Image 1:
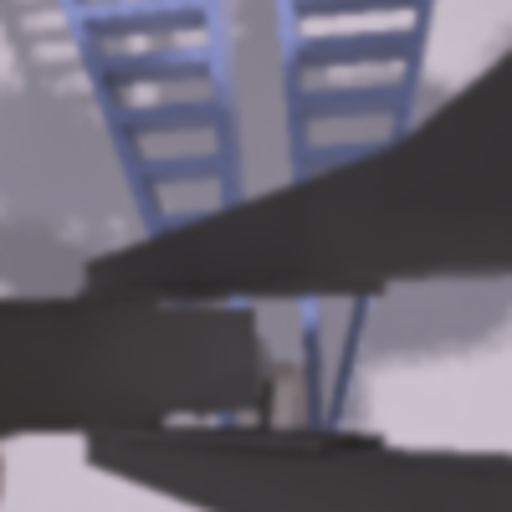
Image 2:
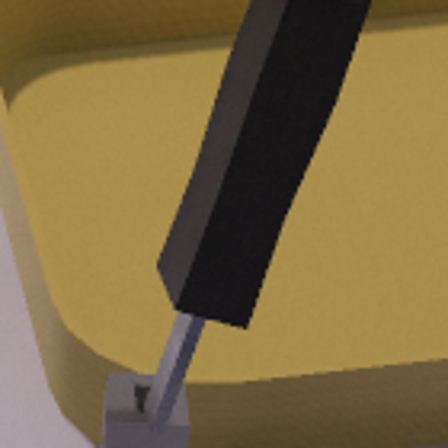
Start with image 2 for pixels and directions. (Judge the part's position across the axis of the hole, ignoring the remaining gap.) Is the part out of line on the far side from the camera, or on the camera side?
On the camera side, 6 mm.
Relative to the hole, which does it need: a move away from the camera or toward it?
away
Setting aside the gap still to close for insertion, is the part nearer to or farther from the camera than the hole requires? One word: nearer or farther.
nearer
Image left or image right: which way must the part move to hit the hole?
Image left
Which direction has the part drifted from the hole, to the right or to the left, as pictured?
It has drifted to the right.
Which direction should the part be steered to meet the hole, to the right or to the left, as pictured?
It should be steered to the left.
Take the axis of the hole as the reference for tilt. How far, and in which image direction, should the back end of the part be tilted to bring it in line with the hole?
13° to the left
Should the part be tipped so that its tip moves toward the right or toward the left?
Its tip should move toward the right.
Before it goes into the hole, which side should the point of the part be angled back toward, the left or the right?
It should be angled back toward the right.
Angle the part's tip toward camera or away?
away
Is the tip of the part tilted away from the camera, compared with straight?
No
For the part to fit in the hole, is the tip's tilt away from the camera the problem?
No
